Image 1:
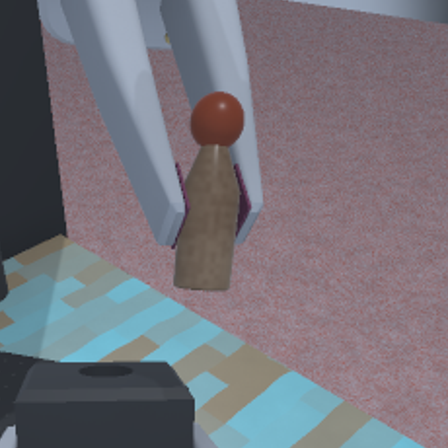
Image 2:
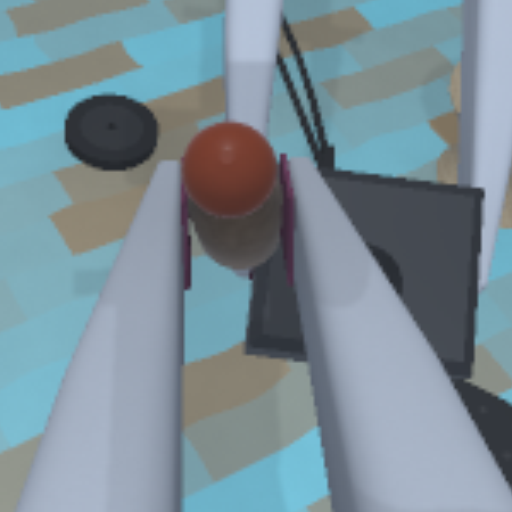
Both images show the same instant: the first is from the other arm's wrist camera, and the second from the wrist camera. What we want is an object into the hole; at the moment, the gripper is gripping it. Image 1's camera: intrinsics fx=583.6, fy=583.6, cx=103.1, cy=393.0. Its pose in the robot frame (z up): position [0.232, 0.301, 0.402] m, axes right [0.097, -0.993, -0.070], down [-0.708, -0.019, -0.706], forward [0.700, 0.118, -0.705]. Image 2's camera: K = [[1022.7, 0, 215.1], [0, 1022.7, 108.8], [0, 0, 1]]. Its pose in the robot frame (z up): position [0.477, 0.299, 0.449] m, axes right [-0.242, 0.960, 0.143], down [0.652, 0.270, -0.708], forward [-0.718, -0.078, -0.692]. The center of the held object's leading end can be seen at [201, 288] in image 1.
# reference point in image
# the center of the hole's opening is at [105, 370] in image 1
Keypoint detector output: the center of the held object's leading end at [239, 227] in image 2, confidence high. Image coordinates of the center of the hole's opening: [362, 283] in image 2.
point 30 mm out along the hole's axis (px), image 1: [104, 259]
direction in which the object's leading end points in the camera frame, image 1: [-0.05, 0.96, 0.27]
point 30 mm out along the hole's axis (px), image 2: [388, 261]
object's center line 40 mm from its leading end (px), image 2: [229, 169]
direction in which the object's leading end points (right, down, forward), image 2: [0.06, 0.31, 0.95]
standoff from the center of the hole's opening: 22.6 mm
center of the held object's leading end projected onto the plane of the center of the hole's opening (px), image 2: [236, 247]
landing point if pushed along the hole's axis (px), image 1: [198, 372]

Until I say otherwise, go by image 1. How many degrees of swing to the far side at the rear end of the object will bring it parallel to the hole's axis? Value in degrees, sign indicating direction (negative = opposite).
1

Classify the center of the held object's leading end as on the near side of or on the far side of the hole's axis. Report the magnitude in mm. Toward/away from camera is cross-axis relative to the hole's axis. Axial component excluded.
near side, 0.7 mm

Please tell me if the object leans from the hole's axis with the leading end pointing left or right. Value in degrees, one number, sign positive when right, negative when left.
-4

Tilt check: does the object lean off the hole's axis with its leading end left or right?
left

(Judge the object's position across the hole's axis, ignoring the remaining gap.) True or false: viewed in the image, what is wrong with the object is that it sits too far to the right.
True

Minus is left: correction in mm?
-25.3 mm

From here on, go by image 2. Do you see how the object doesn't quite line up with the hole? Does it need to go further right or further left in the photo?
It needs to go further right.

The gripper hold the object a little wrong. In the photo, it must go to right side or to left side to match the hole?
Right side
